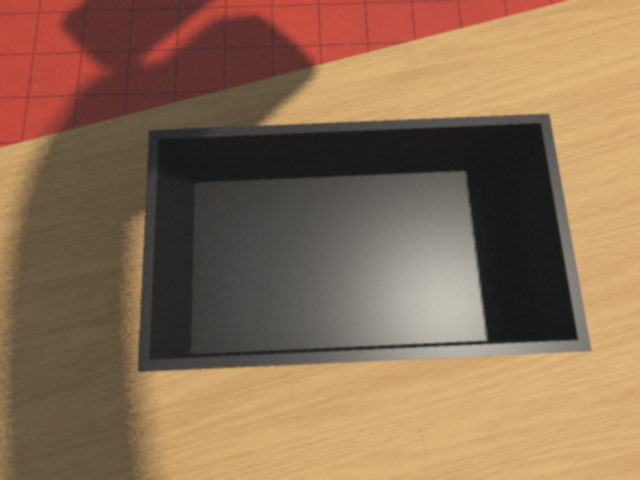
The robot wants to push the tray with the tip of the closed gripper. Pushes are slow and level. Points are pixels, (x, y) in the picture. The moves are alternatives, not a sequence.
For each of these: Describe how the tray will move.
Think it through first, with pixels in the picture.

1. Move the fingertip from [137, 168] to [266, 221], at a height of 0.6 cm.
Center of mass: [351, 251]
Looking along the push, its line passes 0.1 cm left of the center of mass.
That leaves almost no lever to turn it.
Answer: It slides along with almost no turn.

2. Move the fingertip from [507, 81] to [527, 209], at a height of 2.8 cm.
Center of mass: [351, 251]
Looking along the push, its line passes 7.9 cm left of the center of mass.
Pushing on the left turns it clockwise.
Answer: It slides, and turns clockwise by about 20° (seen from above).

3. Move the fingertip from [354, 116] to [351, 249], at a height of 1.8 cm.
Center of mass: [351, 251]
The line of the push goes through the center of mass.
That leaves almost no lever to turn it.
Answer: It slides along with almost no turn.

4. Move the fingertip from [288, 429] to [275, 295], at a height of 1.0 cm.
Center of mass: [351, 251]
Looking along the push, its line passes 3.7 cm left of the center of mass.
Pushing on the left turns it clockwise.
Answer: It slides, and turns clockwise by about 20° (seen from above).

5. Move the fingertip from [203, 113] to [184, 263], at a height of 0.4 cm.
Center of mass: [351, 251]
Looking along the push, its line passes 8.0 cm right of the center of mass.
Pushing on the right turns it counterclockwise.
Answer: It slides, and turns counterclockwise by about 30° (seen from above).
